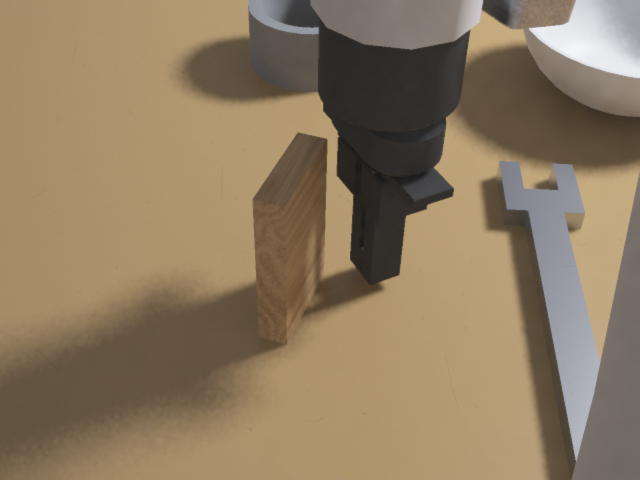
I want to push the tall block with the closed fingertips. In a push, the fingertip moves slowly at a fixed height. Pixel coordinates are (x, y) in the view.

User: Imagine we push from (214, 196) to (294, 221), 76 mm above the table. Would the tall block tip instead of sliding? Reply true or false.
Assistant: true
